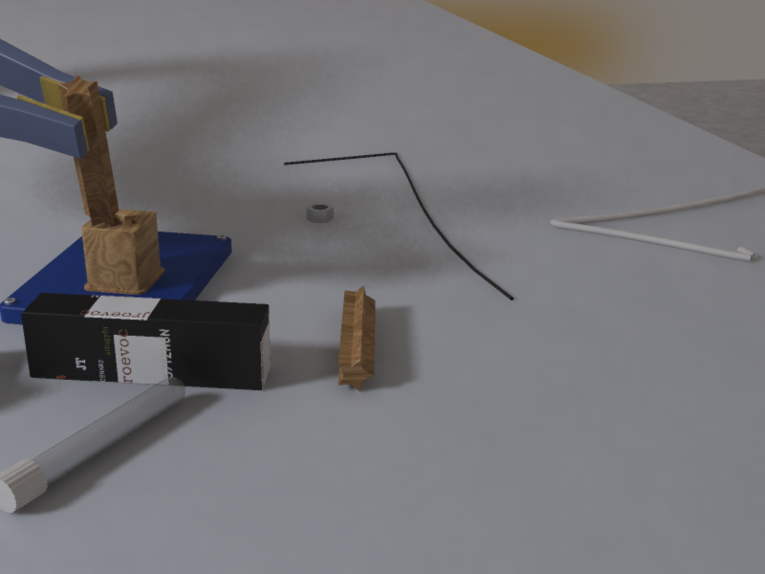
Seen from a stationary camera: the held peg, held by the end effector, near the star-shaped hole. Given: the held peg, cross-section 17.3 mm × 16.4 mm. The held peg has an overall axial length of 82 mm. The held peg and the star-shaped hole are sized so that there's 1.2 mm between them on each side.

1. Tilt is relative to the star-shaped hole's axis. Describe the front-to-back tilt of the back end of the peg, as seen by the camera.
Leaning toward the camera
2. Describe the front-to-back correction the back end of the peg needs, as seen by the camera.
Leaning away from the camera
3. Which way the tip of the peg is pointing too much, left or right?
It points too much to the right.
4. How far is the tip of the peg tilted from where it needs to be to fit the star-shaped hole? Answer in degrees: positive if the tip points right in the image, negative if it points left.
+3°
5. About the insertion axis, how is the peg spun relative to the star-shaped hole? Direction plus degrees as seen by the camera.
CW 14°
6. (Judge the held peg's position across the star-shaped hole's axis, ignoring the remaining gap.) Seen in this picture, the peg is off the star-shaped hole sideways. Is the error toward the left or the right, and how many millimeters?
Toward the left, 8.5 mm
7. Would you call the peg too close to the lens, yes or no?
Yes
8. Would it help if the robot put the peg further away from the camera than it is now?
Yes
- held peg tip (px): (102, 216)
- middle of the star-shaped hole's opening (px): (119, 219)
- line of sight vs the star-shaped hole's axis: 70°
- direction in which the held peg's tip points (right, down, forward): [-0.08, 0.67, 0.74]
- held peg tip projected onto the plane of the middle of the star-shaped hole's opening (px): (103, 223)
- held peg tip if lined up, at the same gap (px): (118, 212)
